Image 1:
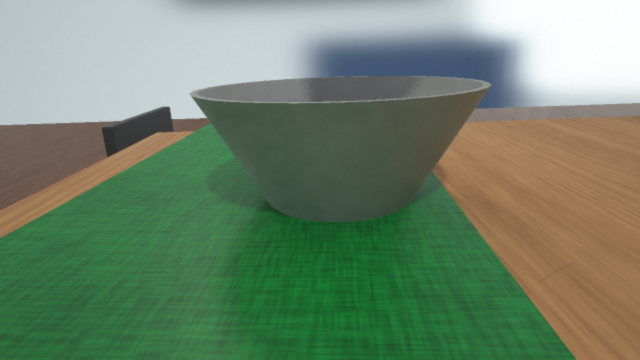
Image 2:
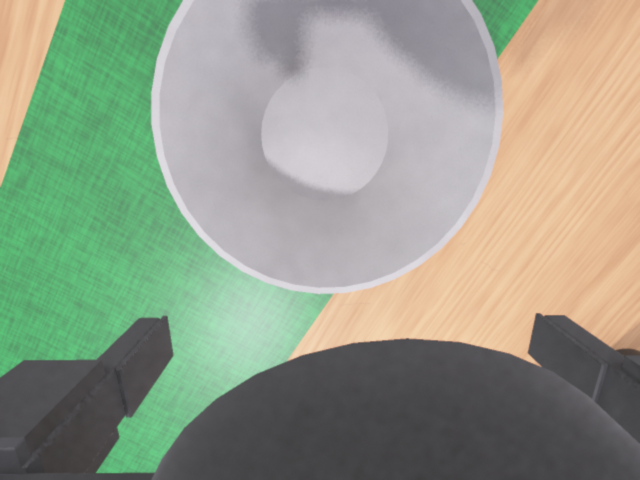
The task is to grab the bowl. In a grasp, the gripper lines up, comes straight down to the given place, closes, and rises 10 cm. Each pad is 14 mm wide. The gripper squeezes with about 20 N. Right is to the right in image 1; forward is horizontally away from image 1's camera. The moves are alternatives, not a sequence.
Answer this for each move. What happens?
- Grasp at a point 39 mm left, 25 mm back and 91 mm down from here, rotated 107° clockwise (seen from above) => It swings in the fingers, since they grip too far from its center of mass.
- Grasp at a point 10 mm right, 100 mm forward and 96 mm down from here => It swings in the fingers, since they grip too far from its center of mass.
